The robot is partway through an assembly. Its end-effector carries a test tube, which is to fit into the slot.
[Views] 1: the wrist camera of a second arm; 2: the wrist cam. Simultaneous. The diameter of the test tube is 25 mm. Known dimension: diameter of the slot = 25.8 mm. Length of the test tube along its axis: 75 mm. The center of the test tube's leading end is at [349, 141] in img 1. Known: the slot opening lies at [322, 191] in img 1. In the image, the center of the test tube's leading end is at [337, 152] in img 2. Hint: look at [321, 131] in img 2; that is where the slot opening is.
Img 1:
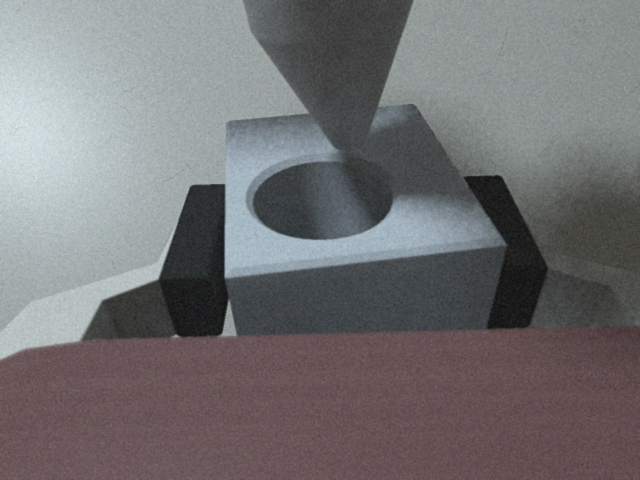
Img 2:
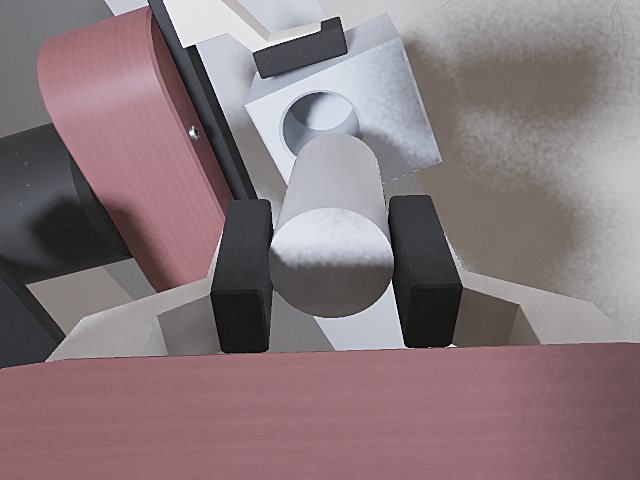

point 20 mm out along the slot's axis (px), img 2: [321, 157]
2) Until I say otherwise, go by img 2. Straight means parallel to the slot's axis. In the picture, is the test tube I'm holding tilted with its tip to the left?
No
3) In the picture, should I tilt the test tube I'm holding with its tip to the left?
Yes
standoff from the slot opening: 8.0 mm
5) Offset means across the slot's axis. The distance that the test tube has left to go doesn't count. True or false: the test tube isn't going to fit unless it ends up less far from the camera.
True
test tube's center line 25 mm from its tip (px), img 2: [335, 179]
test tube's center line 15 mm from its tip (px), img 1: [337, 59]
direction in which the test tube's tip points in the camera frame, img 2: [0.05, -0.46, 0.89]
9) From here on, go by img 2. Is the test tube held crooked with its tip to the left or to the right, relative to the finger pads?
right
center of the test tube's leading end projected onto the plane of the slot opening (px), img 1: [349, 179]
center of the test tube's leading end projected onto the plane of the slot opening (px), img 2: [336, 142]
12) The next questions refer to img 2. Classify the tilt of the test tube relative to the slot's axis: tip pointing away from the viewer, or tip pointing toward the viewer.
away
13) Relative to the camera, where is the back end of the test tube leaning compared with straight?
Toward the camera
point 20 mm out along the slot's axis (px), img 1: [318, 86]
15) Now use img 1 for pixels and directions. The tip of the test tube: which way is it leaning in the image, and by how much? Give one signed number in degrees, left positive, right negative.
-7°
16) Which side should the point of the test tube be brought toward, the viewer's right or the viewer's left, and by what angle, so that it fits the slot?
The viewer's left, 7°
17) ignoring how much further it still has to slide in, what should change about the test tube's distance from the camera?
make it closer
